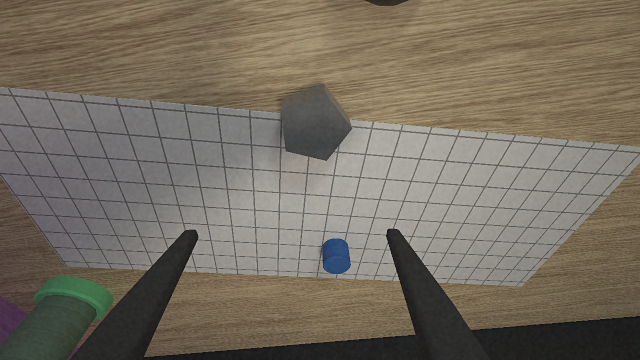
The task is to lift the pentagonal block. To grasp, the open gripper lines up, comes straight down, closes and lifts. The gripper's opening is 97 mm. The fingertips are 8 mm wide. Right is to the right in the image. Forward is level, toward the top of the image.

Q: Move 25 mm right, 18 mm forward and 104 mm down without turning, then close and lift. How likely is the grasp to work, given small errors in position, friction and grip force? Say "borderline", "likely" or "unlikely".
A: unlikely

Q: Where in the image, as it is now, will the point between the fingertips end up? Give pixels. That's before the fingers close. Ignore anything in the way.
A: (331, 119)
